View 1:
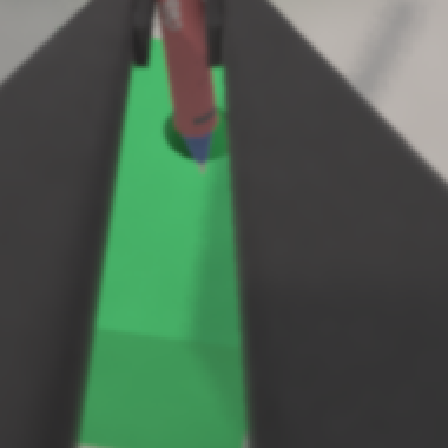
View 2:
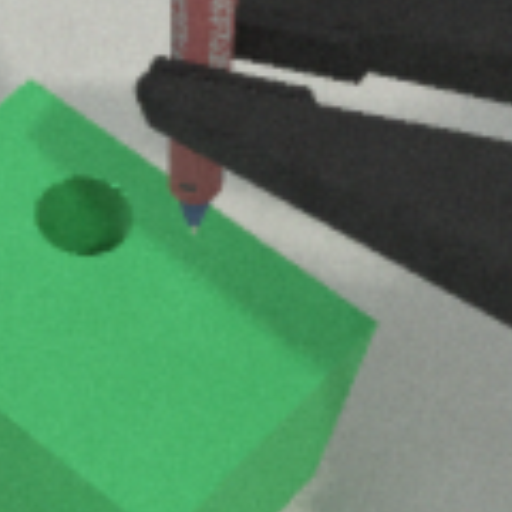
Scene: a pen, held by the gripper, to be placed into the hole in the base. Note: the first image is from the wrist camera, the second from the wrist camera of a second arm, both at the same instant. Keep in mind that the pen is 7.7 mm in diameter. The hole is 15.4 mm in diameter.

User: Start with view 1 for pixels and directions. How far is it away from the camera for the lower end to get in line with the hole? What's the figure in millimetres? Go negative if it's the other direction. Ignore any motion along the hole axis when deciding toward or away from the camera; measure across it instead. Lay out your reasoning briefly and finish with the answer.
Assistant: View 1: lower end at (202, 171), hole at (200, 130)
View 2: lower end at (193, 232), hole at (84, 214)
Let g be the gap along the axis, d the offset away from view 1's camera, and s the offset to the right in view 1
s ≈ 1.3 mm
In view 1 it looks -7.5 mm out along the axis: 0.63 g + 0.78 d = -7.5
In view 2 it looks 16.3 mm across the axis (right is positive): -0.83 d + 0.55 s = 16.3
Solving: g = 11.3 mm, d = -18.8 mm
Answer: 18.8

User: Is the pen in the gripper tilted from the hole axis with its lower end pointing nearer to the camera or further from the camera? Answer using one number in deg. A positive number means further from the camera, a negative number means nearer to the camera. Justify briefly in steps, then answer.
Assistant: Lower end at (202, 171)
30 mm back along its center line: (187, 56)
If it were straight, that would be at (214, 61)
The difference has a component of 3.6 px further from the camera
At about 4.44 px/mm, that's 3.6 / 4.44 = 0.8 mm
Its rear end leans asin(0.8 / 30) = 2° that way, so its lower end points nearer to the camera
Answer: -2
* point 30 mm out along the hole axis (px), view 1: (210, 29)
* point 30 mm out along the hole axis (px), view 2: (102, 88)
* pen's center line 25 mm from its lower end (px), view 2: (197, 138)
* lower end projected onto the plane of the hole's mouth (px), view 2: (182, 276)
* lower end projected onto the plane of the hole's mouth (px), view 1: (199, 207)

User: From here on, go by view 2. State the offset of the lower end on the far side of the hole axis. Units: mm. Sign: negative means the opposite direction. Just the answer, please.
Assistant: -8.3
